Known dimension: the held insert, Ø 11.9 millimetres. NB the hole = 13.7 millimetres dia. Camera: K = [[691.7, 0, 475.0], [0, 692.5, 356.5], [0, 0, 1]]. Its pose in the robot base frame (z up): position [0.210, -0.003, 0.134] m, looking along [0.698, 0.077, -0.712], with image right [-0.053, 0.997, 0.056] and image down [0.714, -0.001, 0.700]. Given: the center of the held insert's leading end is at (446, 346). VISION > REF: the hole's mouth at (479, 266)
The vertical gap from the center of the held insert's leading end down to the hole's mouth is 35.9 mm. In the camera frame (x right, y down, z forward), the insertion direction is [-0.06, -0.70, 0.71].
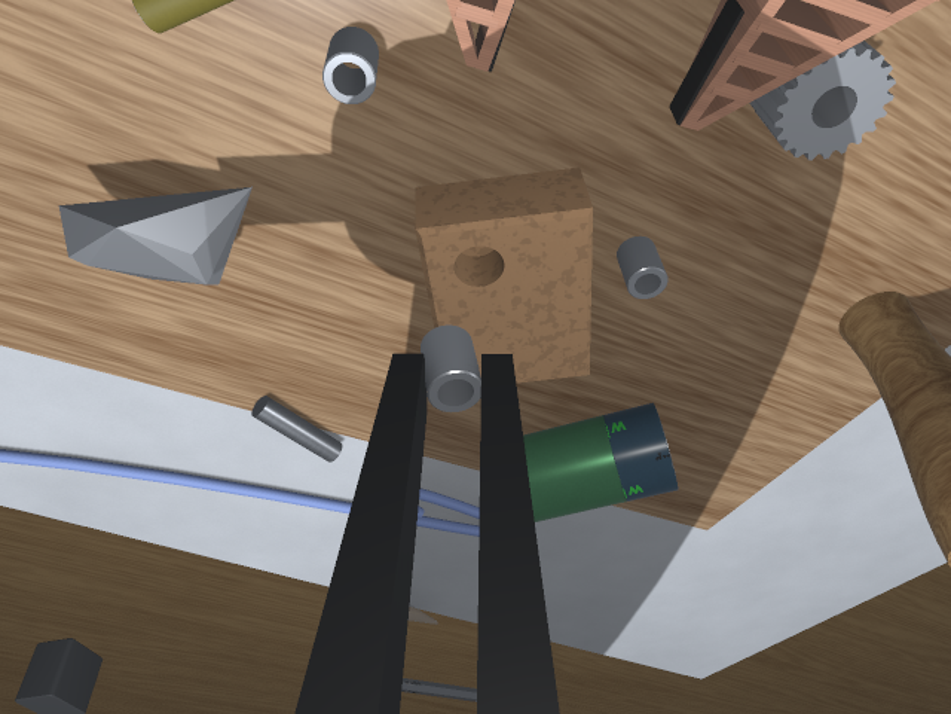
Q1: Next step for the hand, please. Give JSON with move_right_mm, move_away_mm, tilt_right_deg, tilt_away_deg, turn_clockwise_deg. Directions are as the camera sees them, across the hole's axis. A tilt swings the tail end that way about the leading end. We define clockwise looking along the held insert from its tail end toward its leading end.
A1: {"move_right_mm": 9.4, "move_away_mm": 5.6, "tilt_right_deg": -6, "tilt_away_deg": 4, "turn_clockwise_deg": 0}

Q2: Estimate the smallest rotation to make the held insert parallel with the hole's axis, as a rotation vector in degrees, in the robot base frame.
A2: [5, 5, 0]

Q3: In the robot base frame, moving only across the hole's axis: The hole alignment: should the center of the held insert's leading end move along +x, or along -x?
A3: +x

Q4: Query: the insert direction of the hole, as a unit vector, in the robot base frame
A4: [0.00, 0.00, -1.00]

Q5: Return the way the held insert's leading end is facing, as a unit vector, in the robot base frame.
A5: [0.08, -0.09, -0.99]

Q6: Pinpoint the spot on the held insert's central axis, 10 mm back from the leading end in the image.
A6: (452, 375)

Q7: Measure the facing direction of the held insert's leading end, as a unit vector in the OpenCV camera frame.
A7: [-0.15, -0.64, 0.76]

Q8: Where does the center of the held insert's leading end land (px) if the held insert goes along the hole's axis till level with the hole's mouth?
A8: (442, 252)

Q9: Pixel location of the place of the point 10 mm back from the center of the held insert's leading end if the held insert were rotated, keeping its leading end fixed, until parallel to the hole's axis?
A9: (447, 378)

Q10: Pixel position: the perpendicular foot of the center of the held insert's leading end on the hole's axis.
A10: (488, 360)
